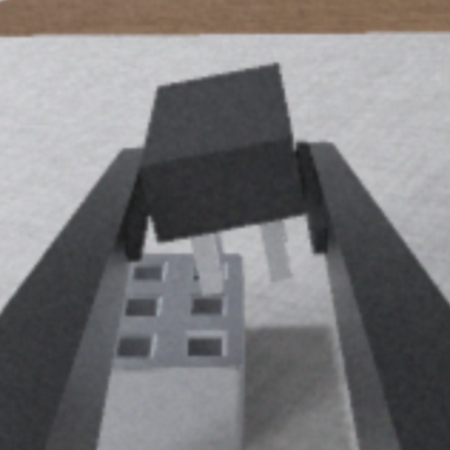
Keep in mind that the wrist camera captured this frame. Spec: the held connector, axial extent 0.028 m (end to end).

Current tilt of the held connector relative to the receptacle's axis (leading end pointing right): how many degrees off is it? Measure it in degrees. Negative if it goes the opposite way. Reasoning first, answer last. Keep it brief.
Leading end at [246, 245]
20 mm back along its center line: [225, 148]
If it were straight, that would be at [247, 144]
The difference has a component of 22.3 px left
At about 5.47 px/mm, that's 22.3 / 5.47 = 4.1 mm
Its tail end leans asin(4.1 / 20) = 12° that way, so its leading end points right
Answer: +12
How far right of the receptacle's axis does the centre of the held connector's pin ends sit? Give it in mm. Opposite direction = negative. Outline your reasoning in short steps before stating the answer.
Leading end at [246, 245], receptacle at [174, 304]
Gap along the axis ≈ 9.2 mm
Pushed straight in, it lands at [245, 289]
Its miss has a component of 70.8 px right
Scale that way ≈ 5.37 px/mm
Offset = 70.8 / 5.37 = 13.2 mm
Answer: +13.2
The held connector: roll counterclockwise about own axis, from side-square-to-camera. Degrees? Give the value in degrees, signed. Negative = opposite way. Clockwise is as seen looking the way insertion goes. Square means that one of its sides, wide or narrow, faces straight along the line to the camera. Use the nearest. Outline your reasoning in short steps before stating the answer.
Across its leading end, its midline runs from [205, 253] to [286, 237]
Square to the camera, that would run from [205, 255] to [286, 235]
So it's rolled about 5° clockwise
Answer: -5
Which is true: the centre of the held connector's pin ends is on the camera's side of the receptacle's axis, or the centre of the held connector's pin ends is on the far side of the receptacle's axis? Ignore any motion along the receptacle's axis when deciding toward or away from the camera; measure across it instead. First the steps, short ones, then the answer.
Leading end at [246, 245], receptacle at [174, 304]
Gap along the axis ≈ 9.2 mm
Pushed straight in, it lands at [245, 289]
Its miss has a component of 12.8 px away from the camera
Scale that way ≈ 2.95 px/mm
Offset = 12.8 / 2.95 = 4.3 mm
Answer: far side
